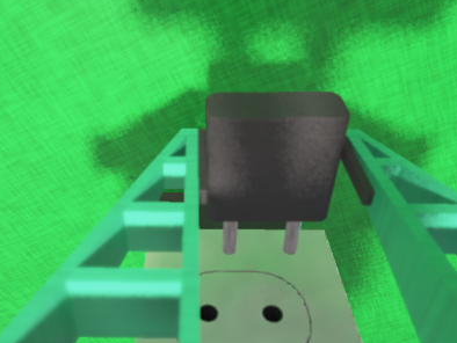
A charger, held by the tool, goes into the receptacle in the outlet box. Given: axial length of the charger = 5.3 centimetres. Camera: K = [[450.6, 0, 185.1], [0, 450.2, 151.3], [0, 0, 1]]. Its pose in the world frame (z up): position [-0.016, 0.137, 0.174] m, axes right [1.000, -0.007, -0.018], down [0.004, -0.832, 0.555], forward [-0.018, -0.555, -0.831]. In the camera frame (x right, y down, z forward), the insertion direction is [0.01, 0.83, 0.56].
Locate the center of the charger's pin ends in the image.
[259, 250]
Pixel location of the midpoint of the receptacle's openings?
[240, 313]
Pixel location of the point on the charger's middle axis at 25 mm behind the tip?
[265, 191]
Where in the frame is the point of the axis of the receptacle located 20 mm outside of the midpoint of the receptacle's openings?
[244, 266]
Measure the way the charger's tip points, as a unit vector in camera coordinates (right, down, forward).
[0.02, 0.80, 0.59]
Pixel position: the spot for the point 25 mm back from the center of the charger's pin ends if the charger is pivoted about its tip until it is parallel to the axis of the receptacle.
[266, 188]
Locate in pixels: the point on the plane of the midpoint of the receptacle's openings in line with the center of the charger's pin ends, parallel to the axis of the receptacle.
[257, 268]
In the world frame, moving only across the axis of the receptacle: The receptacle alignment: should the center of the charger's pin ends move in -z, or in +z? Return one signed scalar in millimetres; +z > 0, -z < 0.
17.4
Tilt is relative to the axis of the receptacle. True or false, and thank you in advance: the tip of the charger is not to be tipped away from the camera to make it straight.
True
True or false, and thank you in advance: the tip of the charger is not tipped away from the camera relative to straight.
False
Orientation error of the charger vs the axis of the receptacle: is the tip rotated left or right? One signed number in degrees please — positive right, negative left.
0
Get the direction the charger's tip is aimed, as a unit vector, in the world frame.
[0.01, -1.00, -0.05]
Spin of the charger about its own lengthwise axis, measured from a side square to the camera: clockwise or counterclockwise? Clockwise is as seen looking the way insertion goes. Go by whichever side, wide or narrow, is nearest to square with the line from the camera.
counterclockwise
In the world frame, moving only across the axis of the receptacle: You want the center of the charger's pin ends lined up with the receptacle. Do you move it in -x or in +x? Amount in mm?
6.9 mm -x
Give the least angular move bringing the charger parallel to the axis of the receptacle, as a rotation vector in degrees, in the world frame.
[-3, 0, -1]
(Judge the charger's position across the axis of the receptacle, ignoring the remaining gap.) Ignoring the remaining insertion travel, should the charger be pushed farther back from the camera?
No.
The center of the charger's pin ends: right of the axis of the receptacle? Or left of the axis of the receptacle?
right
